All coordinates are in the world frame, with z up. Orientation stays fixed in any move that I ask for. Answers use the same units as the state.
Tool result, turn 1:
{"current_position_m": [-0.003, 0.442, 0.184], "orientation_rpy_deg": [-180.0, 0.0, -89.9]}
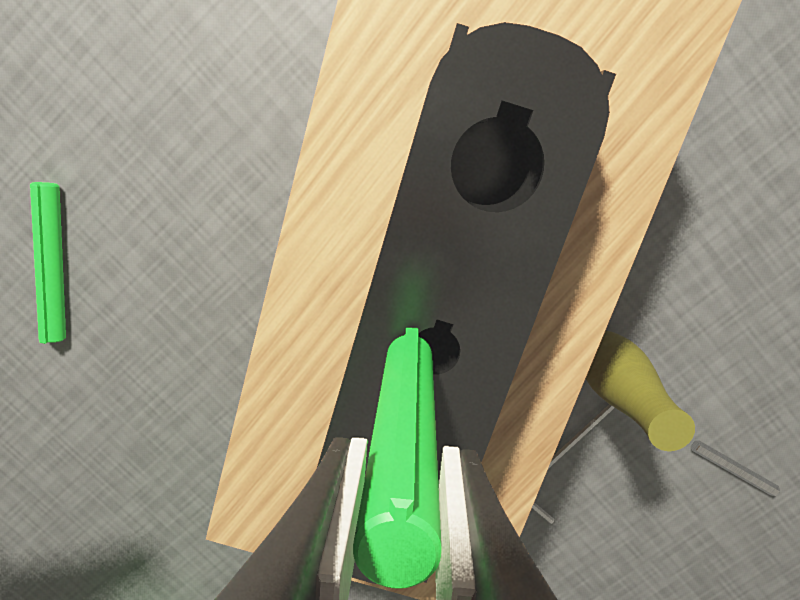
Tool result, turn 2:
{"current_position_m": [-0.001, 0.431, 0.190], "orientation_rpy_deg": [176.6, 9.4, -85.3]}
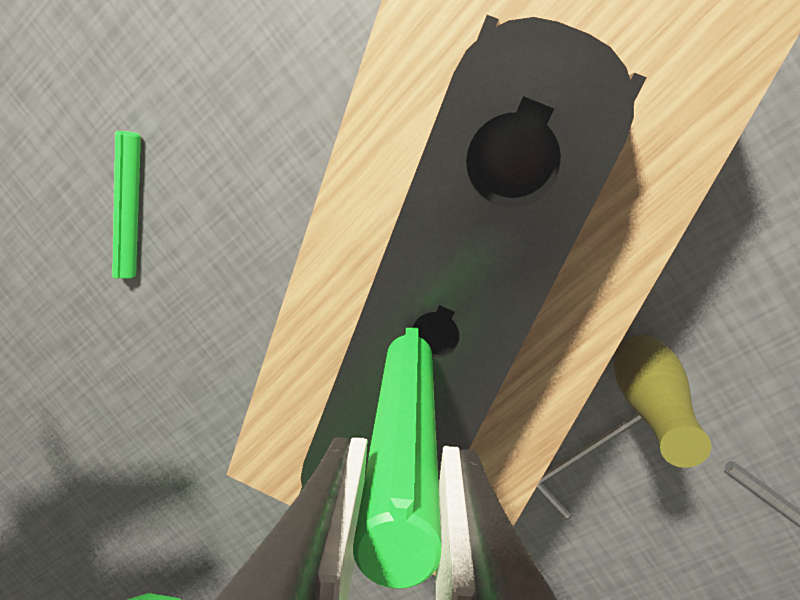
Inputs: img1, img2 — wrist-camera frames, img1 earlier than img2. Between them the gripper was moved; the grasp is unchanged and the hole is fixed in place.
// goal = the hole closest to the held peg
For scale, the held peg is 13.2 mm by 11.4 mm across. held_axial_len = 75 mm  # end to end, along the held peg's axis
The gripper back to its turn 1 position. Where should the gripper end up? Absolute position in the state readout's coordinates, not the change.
[-0.003, 0.442, 0.184]
